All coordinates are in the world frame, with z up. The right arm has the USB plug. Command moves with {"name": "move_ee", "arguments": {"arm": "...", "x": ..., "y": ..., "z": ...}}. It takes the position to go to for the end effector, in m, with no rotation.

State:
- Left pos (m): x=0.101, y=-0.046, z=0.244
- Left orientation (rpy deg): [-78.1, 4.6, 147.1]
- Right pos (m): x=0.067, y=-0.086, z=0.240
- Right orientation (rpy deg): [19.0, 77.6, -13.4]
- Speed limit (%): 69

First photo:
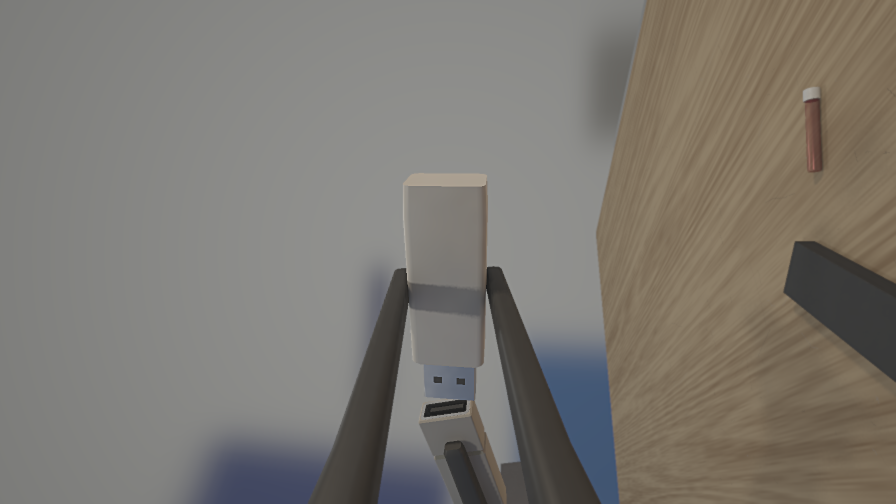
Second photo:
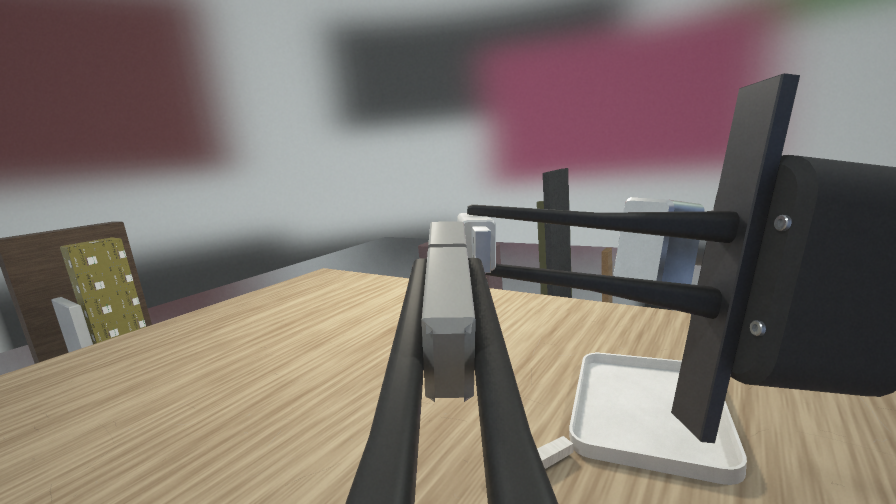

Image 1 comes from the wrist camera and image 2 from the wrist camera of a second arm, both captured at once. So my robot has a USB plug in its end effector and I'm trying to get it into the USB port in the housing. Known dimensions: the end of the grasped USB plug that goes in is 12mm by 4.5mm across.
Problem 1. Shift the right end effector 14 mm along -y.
{"name": "move_ee", "arguments": {"arm": "right", "x": 0.067, "y": -0.100, "z": 0.240}}
